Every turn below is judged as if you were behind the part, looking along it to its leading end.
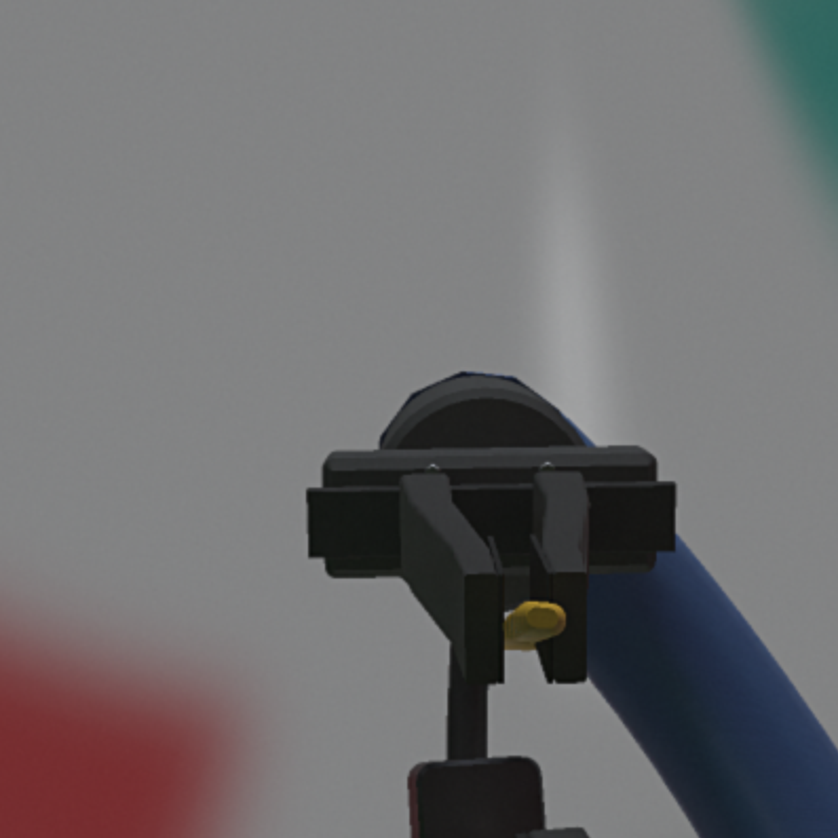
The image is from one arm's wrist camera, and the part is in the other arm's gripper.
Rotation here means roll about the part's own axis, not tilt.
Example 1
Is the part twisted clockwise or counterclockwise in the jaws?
counterclockwise
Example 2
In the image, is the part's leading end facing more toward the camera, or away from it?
toward
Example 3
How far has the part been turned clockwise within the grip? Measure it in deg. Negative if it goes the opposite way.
-6
